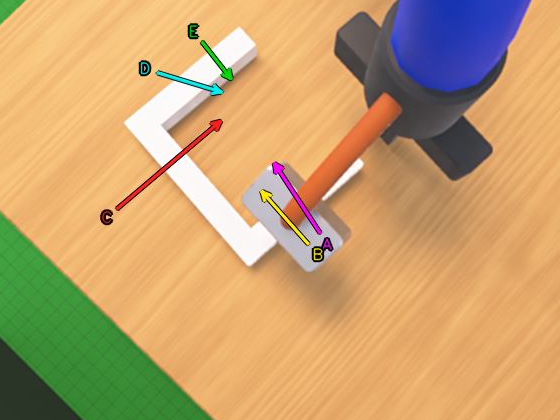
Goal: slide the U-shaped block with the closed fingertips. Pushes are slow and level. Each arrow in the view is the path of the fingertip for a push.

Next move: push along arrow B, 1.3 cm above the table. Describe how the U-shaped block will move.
It slides along with almost no turn.
